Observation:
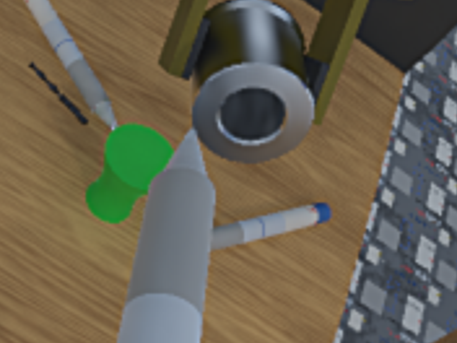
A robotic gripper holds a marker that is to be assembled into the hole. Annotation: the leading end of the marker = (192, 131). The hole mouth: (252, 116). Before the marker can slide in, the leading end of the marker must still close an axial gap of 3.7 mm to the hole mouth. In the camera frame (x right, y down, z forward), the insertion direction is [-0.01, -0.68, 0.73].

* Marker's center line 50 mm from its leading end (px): (169, 274)
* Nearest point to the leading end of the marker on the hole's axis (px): (253, 125)
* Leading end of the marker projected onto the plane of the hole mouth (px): (192, 122)
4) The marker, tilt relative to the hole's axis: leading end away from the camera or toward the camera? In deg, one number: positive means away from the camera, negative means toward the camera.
2
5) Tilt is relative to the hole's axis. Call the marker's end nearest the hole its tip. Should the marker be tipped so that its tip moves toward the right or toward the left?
Its tip should move toward the left.
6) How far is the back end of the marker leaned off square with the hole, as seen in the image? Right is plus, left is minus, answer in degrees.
-5°
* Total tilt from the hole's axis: 6 deg
